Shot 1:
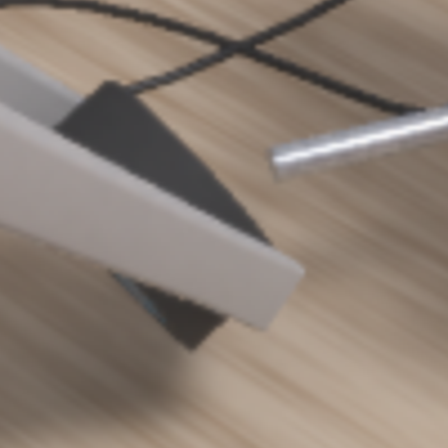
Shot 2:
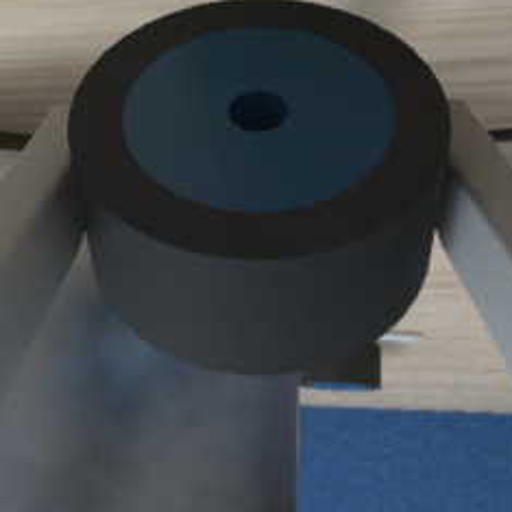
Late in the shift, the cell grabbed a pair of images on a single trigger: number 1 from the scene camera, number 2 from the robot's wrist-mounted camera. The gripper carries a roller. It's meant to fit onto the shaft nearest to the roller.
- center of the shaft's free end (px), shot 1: [272, 165]
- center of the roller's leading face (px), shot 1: [196, 171]
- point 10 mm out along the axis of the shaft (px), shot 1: [212, 179]
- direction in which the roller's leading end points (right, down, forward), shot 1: [0.73, -0.68, 0.05]
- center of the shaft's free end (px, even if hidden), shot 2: [224, 245]
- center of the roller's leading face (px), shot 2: [259, 232]
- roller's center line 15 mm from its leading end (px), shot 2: [258, 142]
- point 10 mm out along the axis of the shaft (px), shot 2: [240, 228]
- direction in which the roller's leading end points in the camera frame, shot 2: [0.03, 0.73, 0.68]
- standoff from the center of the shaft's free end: 1.18 cm
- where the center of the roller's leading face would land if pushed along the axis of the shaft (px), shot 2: [239, 252]
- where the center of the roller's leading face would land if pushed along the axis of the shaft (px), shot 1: [268, 154]

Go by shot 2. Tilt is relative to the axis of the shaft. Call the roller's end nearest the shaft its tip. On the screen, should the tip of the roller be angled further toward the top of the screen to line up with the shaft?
Yes

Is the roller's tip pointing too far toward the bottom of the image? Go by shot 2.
Yes

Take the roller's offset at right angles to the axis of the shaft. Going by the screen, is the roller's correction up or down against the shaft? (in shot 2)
The correction is up on the screen.

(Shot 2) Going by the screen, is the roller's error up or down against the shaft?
The error is down on the screen.
